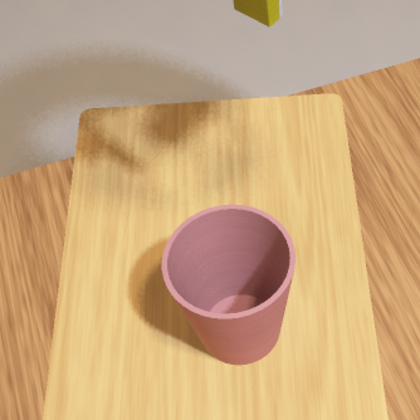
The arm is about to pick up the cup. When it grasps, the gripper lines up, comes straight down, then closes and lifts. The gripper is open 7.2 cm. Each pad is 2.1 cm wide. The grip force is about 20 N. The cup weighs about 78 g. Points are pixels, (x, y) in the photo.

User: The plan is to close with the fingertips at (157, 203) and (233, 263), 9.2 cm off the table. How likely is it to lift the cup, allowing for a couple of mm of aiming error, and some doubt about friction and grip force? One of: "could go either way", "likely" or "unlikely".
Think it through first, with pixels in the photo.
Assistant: Way in: clear.
The fingers overlap it by 0.7 cm from their tips.
Width at the pads: 0.6 cm
Once gripped, the pads press on it about 10° from head-on.
Weight: about 78 g
Center of mass: (235, 298), 4.0 cm horizontally from the middle of where it's gripped
The pads can hold that.
Answer: likely
